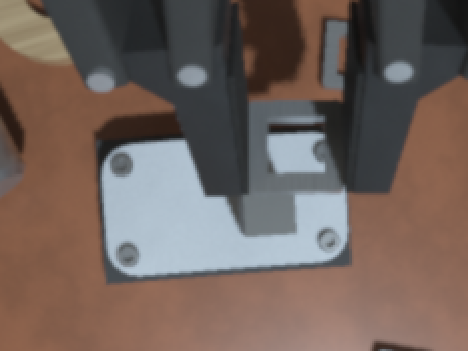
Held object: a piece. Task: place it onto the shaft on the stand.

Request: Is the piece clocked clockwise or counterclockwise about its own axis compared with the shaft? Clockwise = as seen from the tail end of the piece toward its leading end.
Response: clockwise

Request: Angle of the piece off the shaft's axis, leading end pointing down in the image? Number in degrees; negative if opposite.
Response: 11

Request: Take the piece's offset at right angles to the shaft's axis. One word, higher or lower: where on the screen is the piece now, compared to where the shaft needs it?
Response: higher
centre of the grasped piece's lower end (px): [296, 149]
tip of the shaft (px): [270, 209]
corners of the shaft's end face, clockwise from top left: [242, 184], [294, 181], [297, 233], [245, 237]
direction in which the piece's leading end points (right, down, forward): [-0.02, 0.00, 1.00]

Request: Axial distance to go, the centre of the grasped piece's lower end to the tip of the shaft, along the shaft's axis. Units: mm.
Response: Can't tell exactly from nearly end-on: about 0 to 9 mm. A side view would help.
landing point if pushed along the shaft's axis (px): [294, 150]
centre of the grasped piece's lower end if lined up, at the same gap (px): [271, 209]
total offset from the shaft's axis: 14.4 mm
